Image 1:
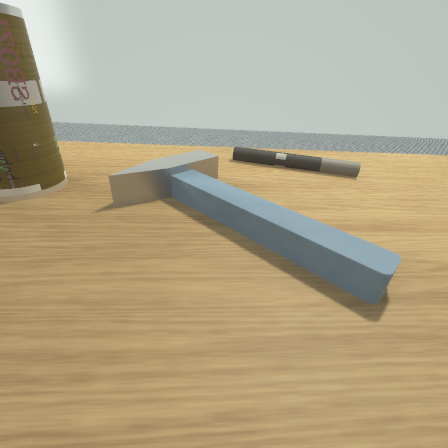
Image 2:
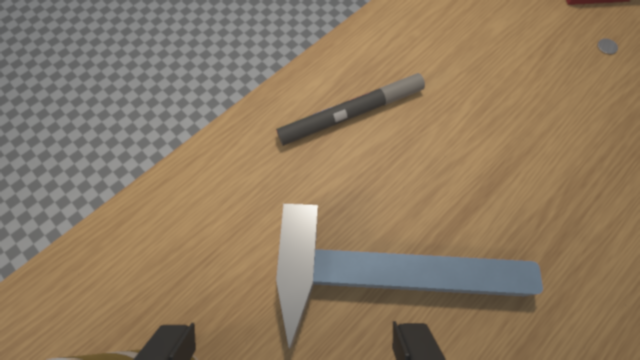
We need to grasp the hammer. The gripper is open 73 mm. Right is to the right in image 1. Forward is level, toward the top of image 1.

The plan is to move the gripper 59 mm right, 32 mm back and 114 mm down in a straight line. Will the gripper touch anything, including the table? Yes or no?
No
